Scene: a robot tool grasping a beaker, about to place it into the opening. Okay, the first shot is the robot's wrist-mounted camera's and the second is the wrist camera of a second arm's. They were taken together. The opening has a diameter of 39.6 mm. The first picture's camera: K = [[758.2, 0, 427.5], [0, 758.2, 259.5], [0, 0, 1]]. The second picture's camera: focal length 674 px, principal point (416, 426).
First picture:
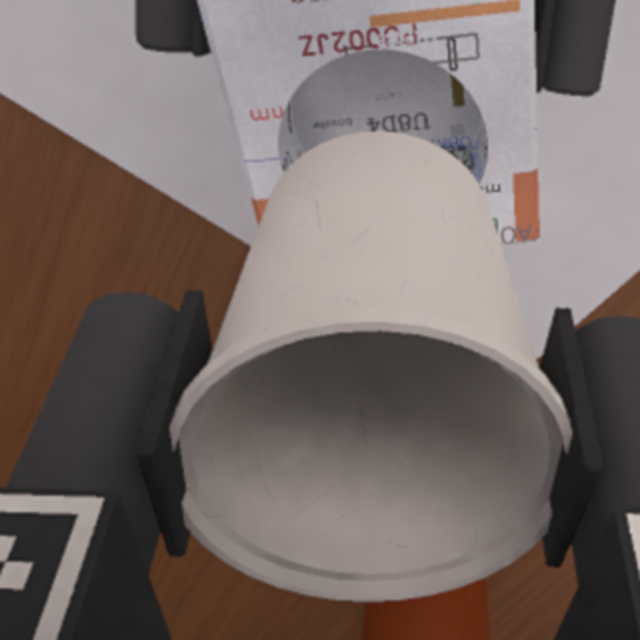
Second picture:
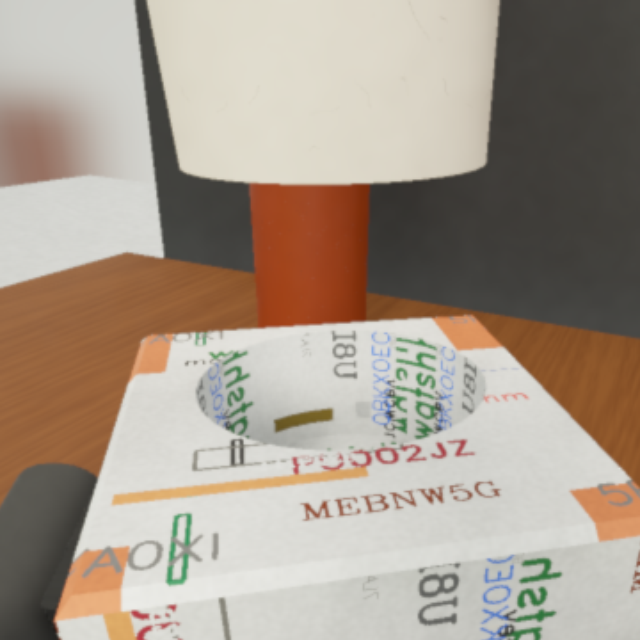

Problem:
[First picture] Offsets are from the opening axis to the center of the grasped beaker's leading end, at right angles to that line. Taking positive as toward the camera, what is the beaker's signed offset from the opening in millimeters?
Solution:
-1.0 mm
